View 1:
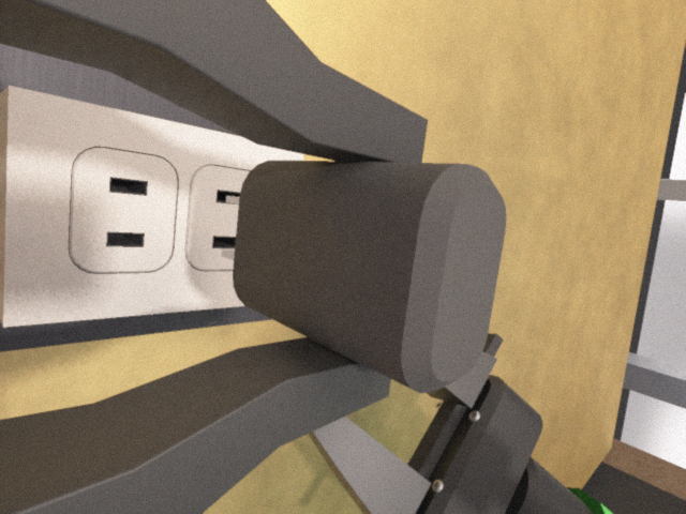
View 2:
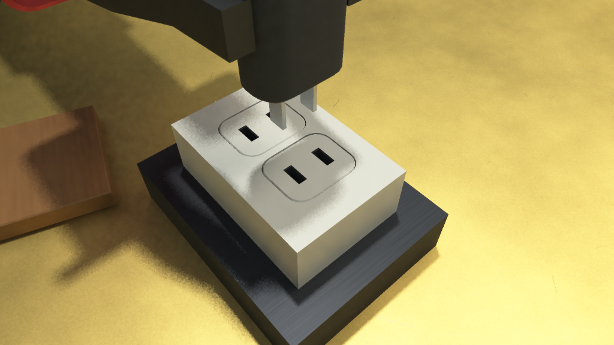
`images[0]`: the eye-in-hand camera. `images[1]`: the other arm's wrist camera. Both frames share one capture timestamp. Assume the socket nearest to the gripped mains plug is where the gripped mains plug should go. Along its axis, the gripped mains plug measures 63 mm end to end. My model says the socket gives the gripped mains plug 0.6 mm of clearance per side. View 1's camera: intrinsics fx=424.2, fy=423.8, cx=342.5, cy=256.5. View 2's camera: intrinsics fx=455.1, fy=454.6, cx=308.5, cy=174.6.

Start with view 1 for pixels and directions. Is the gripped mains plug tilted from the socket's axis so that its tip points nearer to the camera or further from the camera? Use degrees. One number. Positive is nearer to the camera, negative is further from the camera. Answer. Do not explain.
0
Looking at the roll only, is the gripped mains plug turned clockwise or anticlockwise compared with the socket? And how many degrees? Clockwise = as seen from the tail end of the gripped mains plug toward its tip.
0 degrees
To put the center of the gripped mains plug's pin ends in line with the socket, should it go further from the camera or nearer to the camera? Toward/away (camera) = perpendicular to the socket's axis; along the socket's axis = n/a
Further
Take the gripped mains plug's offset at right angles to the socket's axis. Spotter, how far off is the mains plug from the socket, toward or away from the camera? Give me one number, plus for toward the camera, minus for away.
+7 mm
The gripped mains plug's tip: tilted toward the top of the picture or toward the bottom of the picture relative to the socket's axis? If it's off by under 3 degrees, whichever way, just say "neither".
neither
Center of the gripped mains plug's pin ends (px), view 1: (235, 226)
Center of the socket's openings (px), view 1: (228, 220)
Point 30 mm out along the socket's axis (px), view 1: (291, 234)
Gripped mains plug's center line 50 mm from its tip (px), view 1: (395, 266)
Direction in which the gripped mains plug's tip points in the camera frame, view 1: [-0.68, -0.18, 0.71]
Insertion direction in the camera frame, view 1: [-0.68, -0.18, 0.71]
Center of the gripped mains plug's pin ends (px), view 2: (293, 116)
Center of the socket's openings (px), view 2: (309, 165)
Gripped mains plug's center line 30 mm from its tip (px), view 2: (291, 33)
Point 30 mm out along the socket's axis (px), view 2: (309, 97)
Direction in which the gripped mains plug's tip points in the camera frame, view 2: [0.00, 0.65, 0.76]
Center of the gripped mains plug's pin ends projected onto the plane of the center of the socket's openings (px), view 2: (294, 153)
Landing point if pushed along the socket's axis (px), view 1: (202, 218)
